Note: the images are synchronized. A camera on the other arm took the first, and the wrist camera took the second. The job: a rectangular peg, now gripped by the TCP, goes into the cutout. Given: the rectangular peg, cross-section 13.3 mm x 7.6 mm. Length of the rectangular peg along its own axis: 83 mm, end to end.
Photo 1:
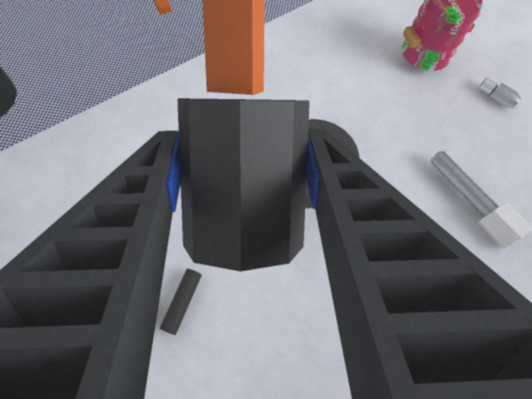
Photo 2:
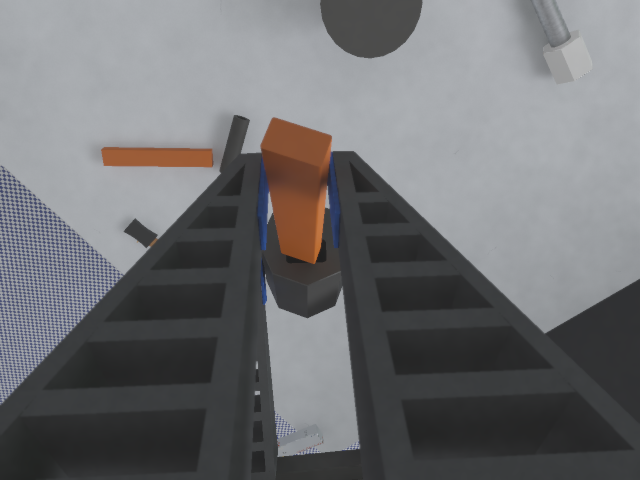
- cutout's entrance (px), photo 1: [242, 99]
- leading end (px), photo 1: [235, 91]
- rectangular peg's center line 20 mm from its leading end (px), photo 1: [234, 6]
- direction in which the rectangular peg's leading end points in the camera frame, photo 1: [-0.01, 0.92, 0.39]
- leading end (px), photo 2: [301, 249]
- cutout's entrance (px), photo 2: [306, 251]
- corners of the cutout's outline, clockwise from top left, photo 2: [285, 240], [325, 239], [326, 262], [286, 263]
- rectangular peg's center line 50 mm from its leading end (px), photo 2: [298, 199]
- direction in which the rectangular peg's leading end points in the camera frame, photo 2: [-0.03, 0.29, 0.96]
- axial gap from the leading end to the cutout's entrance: 1.9 mm
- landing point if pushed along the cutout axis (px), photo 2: [301, 251]
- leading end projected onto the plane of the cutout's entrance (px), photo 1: [235, 99]
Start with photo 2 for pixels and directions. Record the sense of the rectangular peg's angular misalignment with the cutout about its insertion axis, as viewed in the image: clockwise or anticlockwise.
clockwise
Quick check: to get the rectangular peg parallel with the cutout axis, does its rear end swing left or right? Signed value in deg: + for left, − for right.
0
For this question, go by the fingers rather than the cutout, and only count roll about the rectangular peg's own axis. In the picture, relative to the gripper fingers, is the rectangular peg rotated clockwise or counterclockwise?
It's rotated clockwise.
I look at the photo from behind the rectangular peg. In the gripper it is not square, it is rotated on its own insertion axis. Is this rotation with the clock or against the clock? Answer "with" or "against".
with
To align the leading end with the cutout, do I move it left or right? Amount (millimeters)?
right, 1.9 mm
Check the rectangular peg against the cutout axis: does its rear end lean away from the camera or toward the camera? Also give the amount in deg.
toward, 9°
